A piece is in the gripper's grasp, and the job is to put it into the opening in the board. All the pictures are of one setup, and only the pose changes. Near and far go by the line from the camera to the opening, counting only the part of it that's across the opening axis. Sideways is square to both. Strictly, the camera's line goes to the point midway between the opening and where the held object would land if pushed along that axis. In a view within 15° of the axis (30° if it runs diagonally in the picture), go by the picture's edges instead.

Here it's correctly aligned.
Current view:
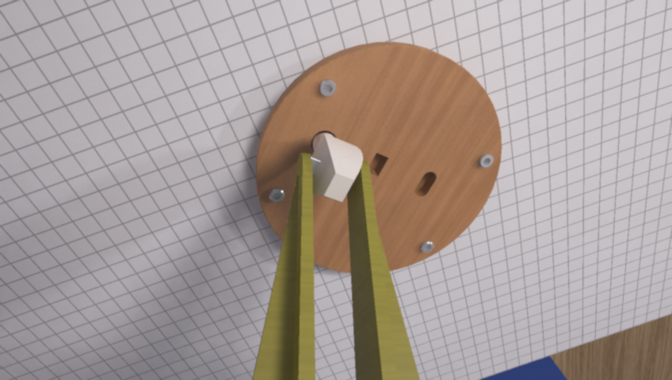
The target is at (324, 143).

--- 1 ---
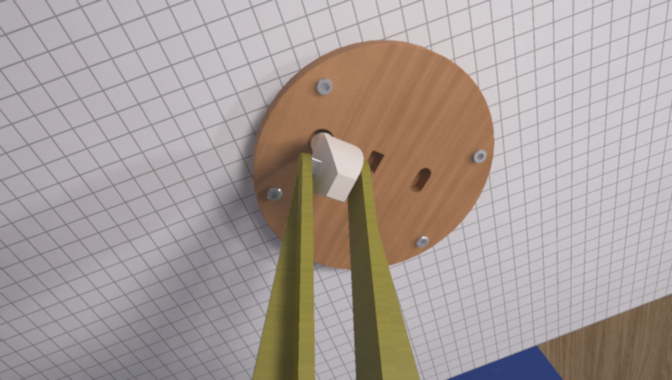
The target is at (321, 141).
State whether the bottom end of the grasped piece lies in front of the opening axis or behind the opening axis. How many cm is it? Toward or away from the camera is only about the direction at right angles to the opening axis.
Behind, 0.02 cm
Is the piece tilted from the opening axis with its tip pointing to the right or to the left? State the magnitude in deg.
0 degrees
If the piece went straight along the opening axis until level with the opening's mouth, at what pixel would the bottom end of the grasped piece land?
(321, 141)

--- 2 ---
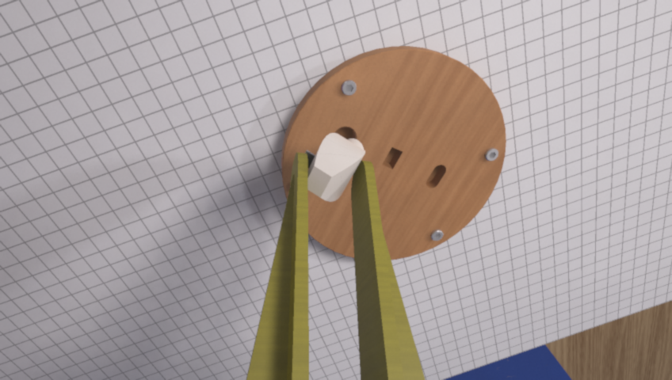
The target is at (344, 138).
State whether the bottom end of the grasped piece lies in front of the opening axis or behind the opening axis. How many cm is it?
In front, 0.12 cm
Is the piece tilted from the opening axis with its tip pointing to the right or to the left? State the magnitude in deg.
Right, 23 degrees
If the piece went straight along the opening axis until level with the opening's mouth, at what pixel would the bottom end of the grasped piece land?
(345, 134)

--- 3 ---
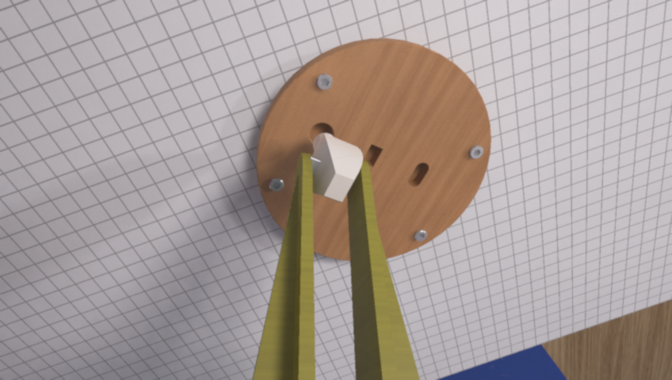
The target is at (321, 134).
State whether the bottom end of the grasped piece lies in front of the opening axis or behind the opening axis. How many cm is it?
In front, 0.01 cm
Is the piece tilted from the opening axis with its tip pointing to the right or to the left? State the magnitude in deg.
0 degrees
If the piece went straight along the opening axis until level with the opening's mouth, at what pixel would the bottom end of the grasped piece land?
(321, 134)

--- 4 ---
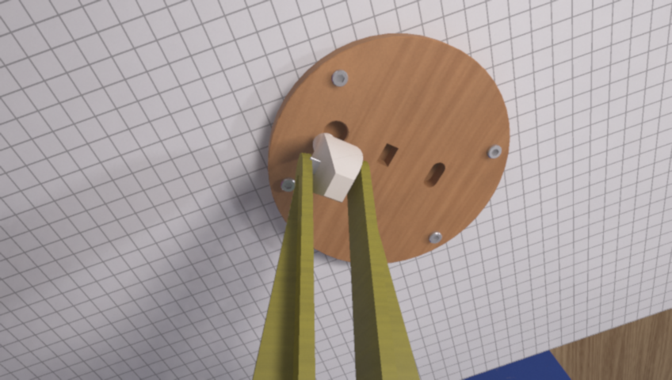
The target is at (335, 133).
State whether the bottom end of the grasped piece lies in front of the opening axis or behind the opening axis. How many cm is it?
Behind, 0.08 cm
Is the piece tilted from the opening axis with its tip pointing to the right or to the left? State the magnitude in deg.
0 degrees
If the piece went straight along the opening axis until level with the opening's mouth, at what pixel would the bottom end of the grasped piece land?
(323, 140)

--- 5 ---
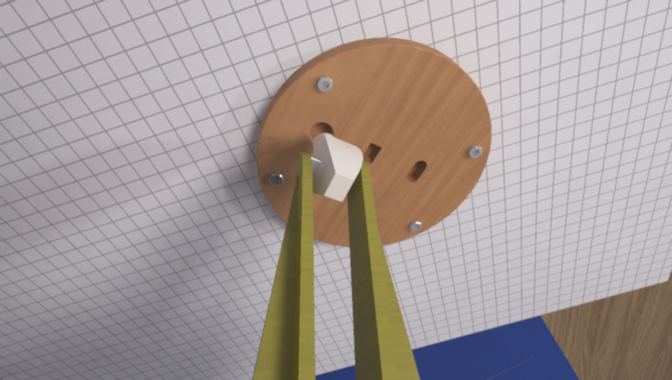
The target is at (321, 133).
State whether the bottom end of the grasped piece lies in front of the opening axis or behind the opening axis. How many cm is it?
In front, 0.14 cm
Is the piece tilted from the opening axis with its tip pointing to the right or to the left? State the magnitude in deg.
Left, 3 degrees
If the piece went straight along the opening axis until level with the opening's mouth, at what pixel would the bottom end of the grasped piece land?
(321, 130)

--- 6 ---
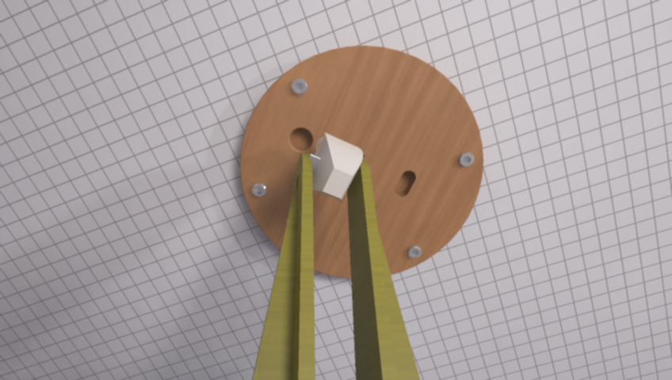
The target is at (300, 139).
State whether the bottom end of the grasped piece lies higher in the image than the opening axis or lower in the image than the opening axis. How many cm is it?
Lower, 0.03 cm
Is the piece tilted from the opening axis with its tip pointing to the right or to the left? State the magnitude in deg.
Left, 7 degrees
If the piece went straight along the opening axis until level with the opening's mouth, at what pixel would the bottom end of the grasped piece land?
(328, 140)

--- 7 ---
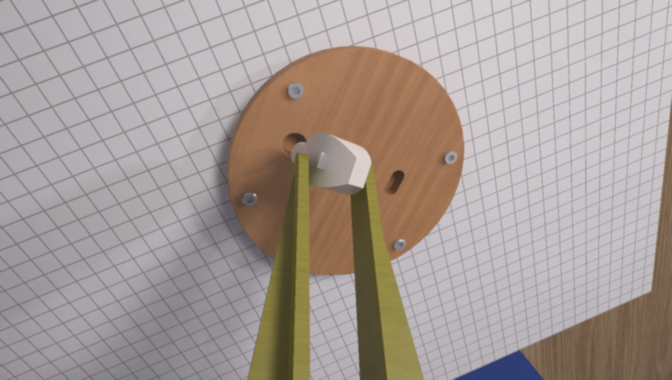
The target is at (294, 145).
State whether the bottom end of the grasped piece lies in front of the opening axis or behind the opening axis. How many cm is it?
Behind, 0.13 cm
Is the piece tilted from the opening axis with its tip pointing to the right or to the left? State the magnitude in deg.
Left, 23 degrees
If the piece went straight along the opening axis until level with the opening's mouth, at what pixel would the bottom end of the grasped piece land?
(297, 147)
